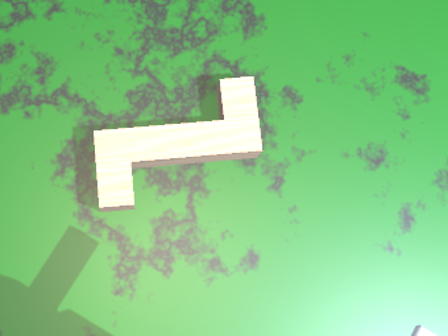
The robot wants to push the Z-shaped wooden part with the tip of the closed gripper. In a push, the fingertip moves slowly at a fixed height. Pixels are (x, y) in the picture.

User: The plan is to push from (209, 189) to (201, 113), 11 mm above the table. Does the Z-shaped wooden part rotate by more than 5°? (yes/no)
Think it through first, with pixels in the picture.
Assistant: In the picture, it goes mostly up.
The center of mass is at (176, 144).
The push's line passes right of the center of mass.
Pushing up, right of the center of mass, turns it counterclockwise.
Answer: yes
